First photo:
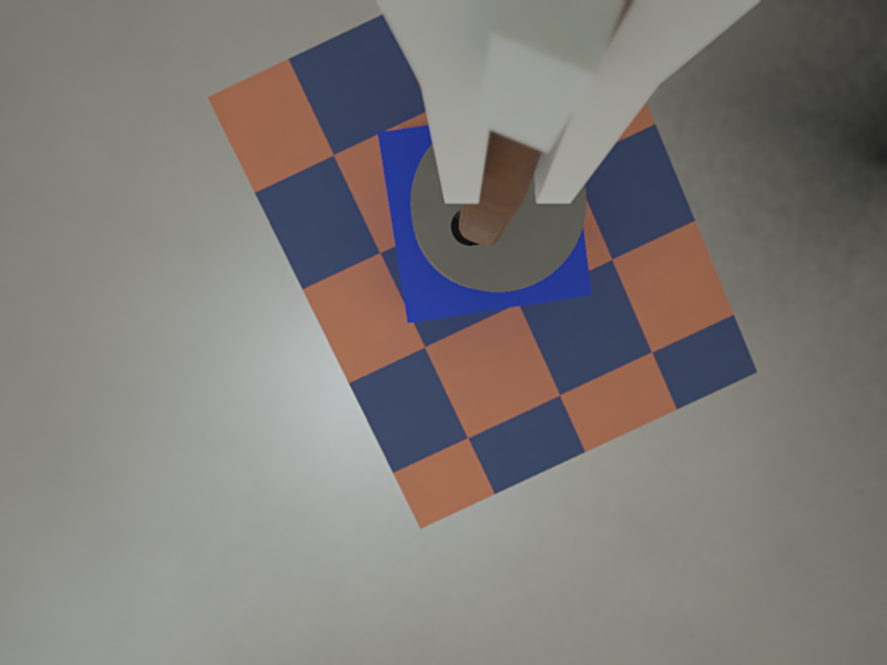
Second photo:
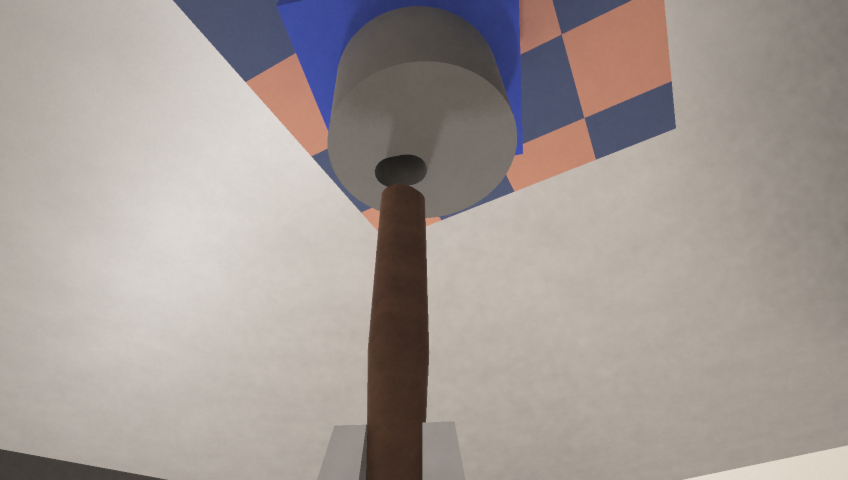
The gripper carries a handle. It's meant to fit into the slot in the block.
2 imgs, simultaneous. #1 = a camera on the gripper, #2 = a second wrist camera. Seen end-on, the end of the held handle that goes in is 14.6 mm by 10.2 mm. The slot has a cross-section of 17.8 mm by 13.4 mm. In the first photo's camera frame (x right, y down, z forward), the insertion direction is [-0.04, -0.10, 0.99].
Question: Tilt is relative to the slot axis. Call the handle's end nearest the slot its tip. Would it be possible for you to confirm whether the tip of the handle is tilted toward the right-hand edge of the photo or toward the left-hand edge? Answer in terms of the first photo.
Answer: It is tilted toward the right-hand edge.
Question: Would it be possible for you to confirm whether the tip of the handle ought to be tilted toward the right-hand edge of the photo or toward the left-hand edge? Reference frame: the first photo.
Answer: It ought to be tilted toward the left-hand edge.
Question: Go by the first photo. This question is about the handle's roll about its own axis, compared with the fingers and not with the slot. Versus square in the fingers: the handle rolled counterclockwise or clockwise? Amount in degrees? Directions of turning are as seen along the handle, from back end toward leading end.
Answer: Clockwise, 22°
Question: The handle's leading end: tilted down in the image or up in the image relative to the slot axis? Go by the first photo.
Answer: Down
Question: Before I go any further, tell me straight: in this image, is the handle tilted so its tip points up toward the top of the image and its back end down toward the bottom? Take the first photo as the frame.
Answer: No
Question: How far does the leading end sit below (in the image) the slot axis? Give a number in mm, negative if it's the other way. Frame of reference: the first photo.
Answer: 2
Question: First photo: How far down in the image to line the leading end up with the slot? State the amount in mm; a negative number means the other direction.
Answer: -2
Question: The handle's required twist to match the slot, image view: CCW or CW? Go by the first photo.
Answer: CCW
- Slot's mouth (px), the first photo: (476, 225)
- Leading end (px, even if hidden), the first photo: (479, 230)
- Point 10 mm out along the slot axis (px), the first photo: (478, 222)
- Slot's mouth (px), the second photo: (400, 171)
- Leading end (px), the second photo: (403, 192)
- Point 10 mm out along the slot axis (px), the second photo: (401, 191)
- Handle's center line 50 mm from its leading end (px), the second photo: (399, 312)
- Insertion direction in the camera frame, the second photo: [-0.06, -0.75, 0.66]
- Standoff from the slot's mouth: 8 mm
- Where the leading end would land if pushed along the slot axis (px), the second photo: (402, 176)
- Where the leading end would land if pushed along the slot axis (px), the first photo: (477, 231)
